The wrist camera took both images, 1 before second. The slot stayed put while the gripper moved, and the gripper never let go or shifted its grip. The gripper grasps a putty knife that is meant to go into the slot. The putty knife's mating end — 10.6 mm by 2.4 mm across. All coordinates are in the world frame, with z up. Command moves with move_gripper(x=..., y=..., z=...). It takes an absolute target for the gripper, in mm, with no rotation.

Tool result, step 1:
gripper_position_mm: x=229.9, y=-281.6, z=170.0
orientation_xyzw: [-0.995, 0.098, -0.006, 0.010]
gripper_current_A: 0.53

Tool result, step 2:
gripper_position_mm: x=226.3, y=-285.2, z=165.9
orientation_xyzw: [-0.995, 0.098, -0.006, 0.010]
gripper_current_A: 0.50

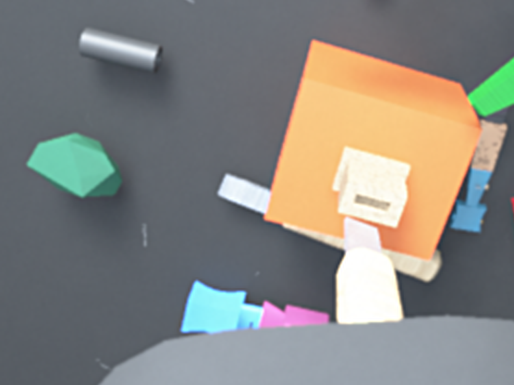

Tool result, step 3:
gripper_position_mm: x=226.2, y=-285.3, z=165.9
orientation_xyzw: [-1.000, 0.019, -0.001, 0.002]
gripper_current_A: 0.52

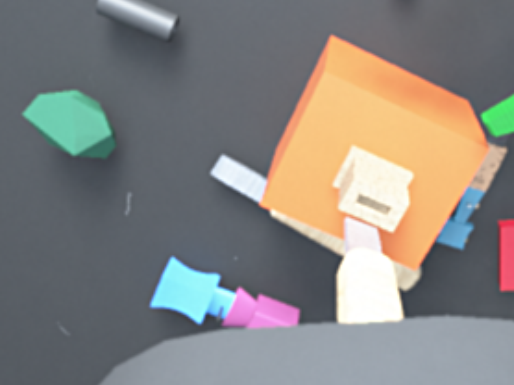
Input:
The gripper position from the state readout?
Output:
x=226.2, y=-285.3, z=165.9

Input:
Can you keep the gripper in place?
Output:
move_gripper(x=226.2, y=-285.3, z=165.9)

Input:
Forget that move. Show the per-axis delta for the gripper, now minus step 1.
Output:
x=-3.7, y=-3.7, z=-4.1
